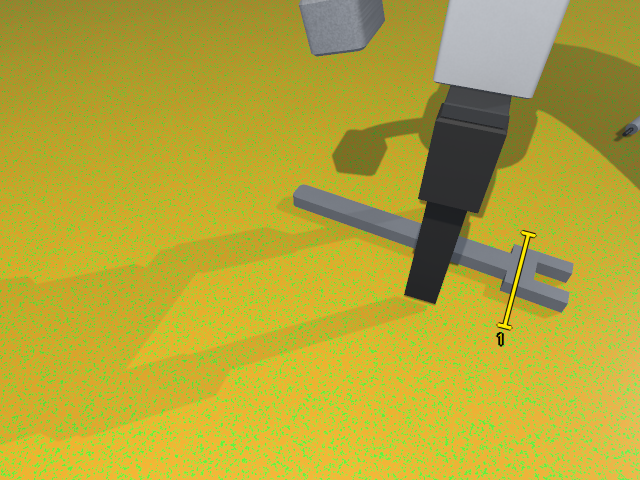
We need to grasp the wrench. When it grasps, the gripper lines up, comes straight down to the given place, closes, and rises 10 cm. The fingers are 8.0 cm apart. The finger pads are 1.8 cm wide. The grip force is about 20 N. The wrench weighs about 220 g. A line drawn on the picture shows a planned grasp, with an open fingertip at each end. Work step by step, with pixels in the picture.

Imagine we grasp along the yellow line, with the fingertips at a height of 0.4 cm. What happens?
Open fingertips: (504, 326) and (528, 234)
Way in: clear.
The fingers overlap it by 0.5 cm from their tips.
Width at the pads: 3.3 cm
Once gripped, the pads press on it head-on.
Weight: about 220 g
Center of mass: (431, 240), 5.6 cm horizontally from the middle of where it's gripped
The pads can hold that.
Answer: It's held firmly, and lifts cleanly.
